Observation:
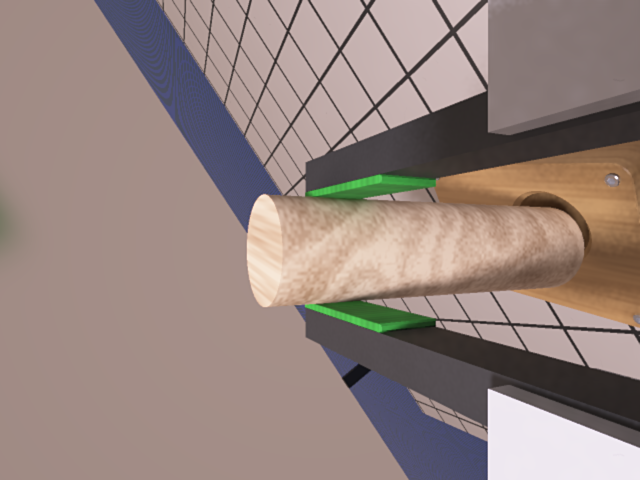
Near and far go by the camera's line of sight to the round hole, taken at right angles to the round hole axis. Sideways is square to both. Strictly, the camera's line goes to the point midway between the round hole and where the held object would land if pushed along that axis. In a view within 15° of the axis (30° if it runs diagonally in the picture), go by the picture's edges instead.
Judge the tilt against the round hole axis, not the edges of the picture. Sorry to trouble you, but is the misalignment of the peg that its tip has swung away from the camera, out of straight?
Yes
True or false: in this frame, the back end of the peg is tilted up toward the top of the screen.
True
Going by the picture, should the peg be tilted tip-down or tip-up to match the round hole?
tip-up
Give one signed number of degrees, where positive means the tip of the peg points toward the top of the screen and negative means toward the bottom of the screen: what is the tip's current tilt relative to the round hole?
-25
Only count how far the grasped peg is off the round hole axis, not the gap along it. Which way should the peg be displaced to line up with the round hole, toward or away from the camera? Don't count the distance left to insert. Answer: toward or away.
away
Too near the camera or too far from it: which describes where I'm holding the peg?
Too near the camera.
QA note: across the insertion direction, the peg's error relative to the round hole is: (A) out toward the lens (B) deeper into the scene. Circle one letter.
A
